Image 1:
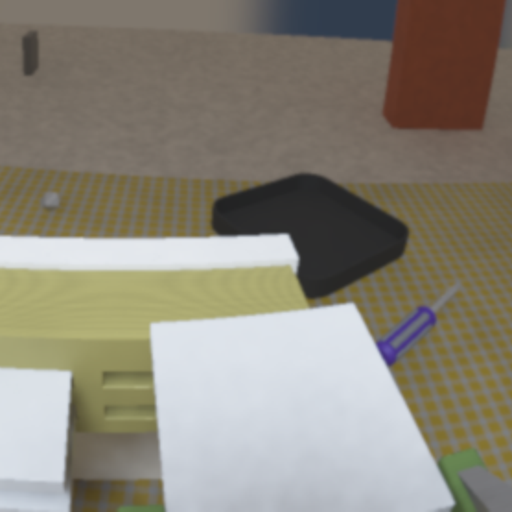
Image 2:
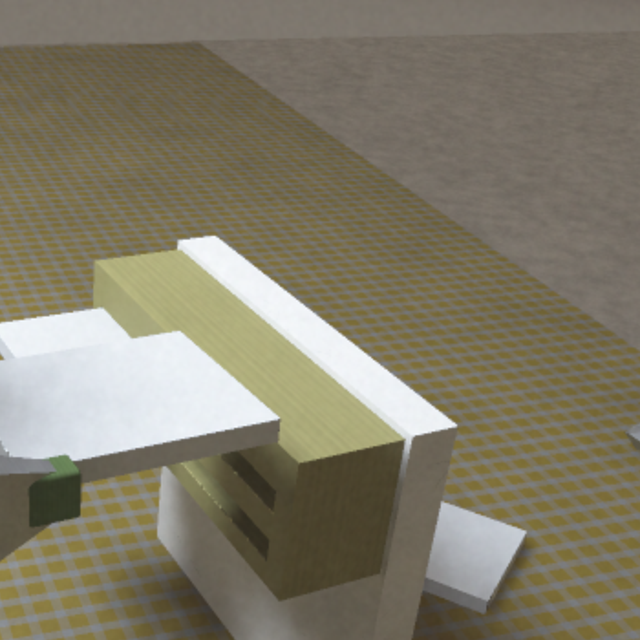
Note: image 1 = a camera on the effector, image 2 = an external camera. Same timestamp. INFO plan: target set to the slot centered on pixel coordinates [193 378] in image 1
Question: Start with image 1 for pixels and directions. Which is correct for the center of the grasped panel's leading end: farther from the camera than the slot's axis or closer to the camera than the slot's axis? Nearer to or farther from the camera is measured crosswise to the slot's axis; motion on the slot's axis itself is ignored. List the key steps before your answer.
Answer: Image 1: leading end at (254, 324), slot at (193, 378)
Image 2: leading end at (226, 382), slot at (225, 450)
Let g be the gap along the axis, d the offset away from image 1's camera, and s the offset to the right in image 1
s ≈ 21.0 mm
In image 1 it looks -12.5 mm out along the axis: 0.75 g + 0.66 d - 0.05 s = -12.5
In image 2 it looks -18.2 mm across the axis (down is positive): 0.91 d + 0.41 s = -18.2
Solving: g = 10.7 mm, d = -29.5 mm
=> Closer

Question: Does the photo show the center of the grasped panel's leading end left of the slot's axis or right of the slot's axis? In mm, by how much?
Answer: Right, 21.0 mm

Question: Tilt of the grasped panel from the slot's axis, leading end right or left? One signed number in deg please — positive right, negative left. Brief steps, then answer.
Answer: Leading end at (254, 324)
50 mm back along its center line: (297, 469)
If it were straight, that would be at (297, 469)
The difference has a component of 0.0 px left
At about 4.64 px/mm, that's 0.0 / 4.64 = 0.0 mm
Its back end leans asin(0.0 / 50) = 0° that way
=> 0

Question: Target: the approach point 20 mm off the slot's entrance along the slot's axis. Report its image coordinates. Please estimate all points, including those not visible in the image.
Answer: (201, 425)

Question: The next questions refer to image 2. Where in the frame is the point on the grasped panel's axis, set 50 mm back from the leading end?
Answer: (57, 414)

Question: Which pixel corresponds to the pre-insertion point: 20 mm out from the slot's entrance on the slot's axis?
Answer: (166, 462)

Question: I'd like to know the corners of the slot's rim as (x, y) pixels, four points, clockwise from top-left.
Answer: (183, 394), (275, 491), (272, 513), (181, 414)

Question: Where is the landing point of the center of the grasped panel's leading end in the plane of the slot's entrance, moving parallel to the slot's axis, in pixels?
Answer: (259, 376)

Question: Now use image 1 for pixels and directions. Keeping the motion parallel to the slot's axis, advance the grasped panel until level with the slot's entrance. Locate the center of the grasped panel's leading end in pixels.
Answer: (247, 300)

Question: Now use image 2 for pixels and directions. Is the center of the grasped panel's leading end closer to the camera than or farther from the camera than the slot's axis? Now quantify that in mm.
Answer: Closer, 30.5 mm
